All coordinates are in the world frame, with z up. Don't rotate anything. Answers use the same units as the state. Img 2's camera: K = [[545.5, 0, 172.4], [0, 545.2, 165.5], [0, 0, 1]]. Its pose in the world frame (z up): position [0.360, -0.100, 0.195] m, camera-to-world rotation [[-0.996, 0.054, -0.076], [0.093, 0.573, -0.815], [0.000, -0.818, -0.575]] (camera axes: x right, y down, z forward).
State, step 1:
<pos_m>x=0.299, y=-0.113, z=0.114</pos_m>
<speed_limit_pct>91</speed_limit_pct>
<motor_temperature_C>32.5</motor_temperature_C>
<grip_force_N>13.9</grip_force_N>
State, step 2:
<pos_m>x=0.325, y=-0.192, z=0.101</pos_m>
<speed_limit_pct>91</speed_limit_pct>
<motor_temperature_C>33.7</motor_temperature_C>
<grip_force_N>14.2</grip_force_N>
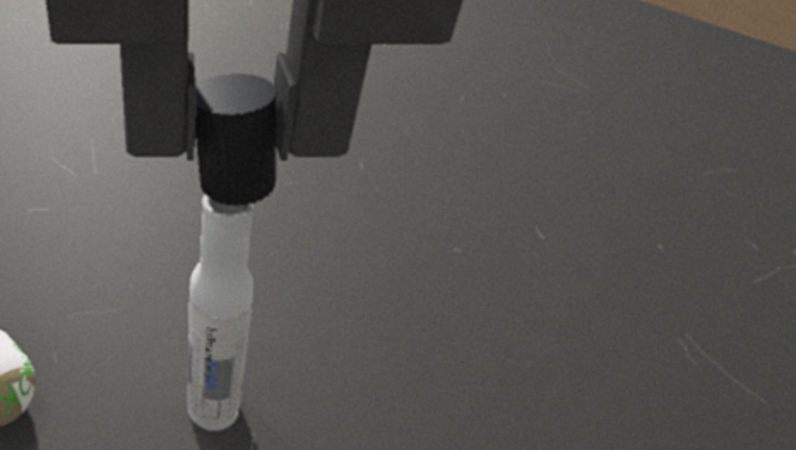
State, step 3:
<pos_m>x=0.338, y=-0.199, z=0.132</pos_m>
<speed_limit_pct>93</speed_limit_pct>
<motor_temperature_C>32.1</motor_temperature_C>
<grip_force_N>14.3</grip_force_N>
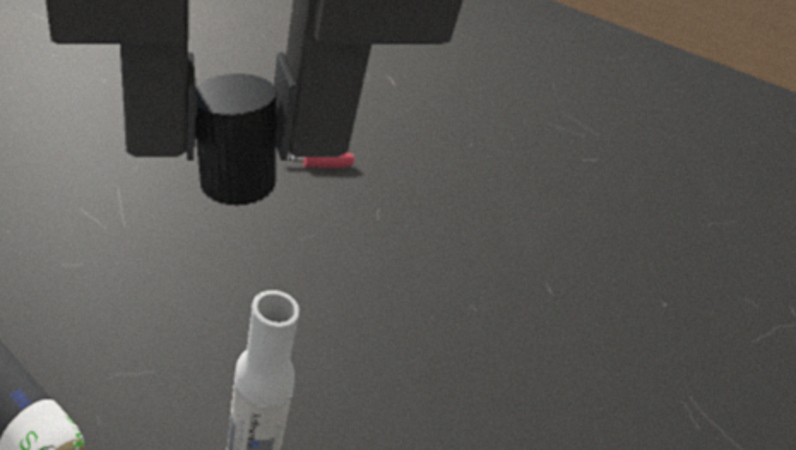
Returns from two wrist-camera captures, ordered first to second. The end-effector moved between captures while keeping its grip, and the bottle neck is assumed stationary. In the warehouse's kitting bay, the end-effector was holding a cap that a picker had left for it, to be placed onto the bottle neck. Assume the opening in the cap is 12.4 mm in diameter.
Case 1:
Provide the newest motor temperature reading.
32.1 C
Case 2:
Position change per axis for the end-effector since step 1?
x=0.039, y=-0.086, z=0.018
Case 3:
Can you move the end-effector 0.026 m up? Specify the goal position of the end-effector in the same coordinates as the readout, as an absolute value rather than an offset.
x=0.338, y=-0.199, z=0.158
